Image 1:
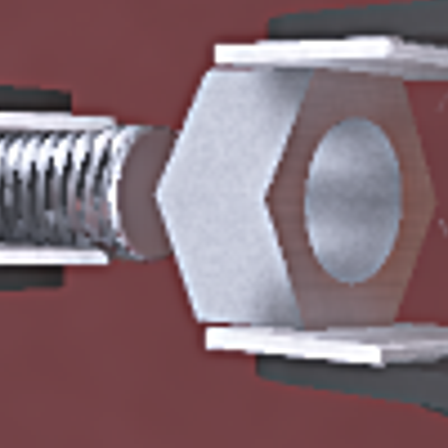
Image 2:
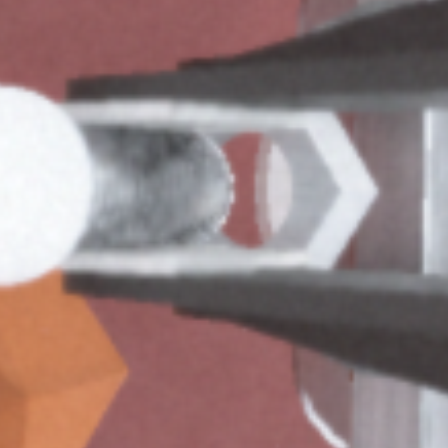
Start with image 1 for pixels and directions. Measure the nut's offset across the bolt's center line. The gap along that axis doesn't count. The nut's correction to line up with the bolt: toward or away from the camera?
Away
